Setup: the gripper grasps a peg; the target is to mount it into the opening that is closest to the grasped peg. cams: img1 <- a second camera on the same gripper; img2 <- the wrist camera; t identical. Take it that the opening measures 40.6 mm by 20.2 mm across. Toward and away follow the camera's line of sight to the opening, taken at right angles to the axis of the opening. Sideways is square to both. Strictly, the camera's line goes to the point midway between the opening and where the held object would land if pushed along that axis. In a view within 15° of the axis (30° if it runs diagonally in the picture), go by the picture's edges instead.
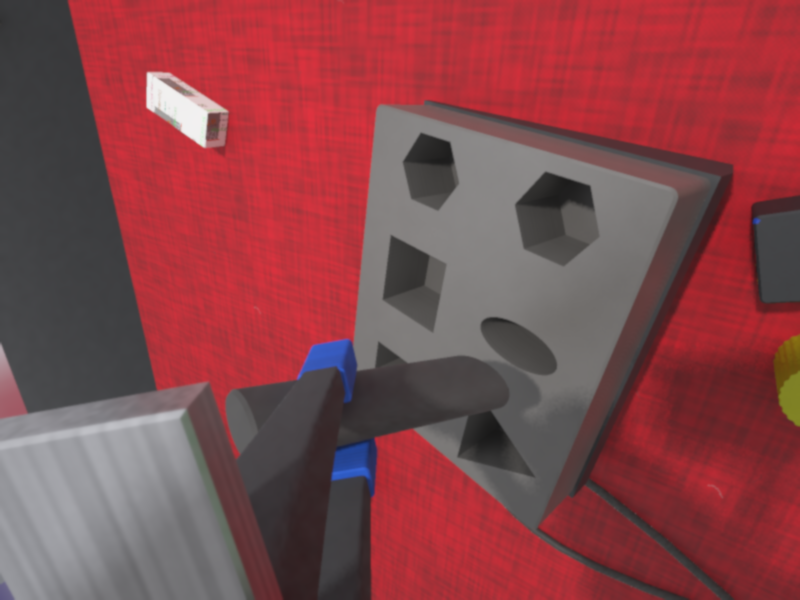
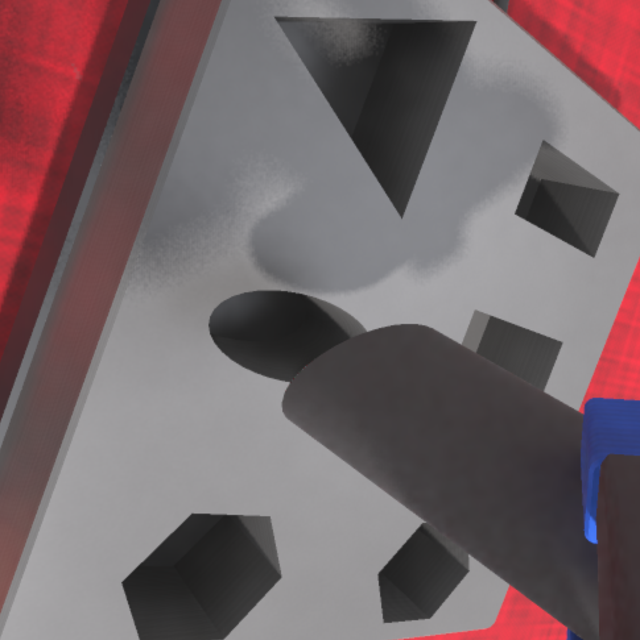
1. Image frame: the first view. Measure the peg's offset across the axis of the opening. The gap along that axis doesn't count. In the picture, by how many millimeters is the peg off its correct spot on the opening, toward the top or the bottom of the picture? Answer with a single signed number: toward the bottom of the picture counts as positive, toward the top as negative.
+4.3 mm
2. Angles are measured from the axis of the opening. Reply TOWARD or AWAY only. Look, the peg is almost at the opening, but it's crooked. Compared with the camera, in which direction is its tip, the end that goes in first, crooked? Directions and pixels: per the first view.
TOWARD
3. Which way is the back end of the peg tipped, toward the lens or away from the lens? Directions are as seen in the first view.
Away from the lens
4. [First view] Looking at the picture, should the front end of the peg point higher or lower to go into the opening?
higher
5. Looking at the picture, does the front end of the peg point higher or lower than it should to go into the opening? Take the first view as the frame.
lower
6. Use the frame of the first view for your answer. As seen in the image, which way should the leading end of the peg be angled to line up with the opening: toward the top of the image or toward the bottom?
top
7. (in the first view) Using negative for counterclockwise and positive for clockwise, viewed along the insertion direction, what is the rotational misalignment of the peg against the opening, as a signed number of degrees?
-21.9°
